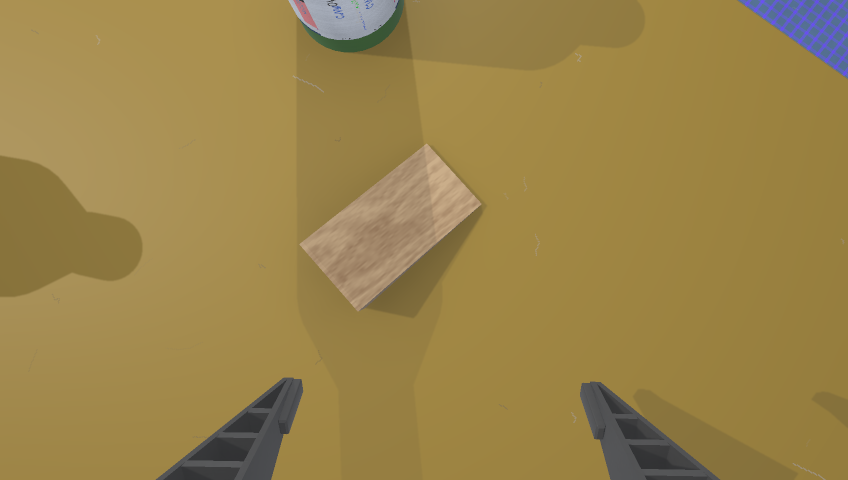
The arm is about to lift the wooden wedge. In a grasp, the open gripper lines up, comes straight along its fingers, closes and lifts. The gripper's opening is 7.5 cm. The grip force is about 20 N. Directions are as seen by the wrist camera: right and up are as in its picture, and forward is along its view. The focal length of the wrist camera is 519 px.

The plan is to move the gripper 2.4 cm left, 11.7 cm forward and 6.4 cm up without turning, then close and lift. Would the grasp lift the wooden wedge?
No

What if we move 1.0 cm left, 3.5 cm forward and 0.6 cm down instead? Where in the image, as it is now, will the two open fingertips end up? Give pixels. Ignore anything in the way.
(297, 373) and (518, 375)

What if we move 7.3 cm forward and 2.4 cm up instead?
(344, 277) and (526, 278)
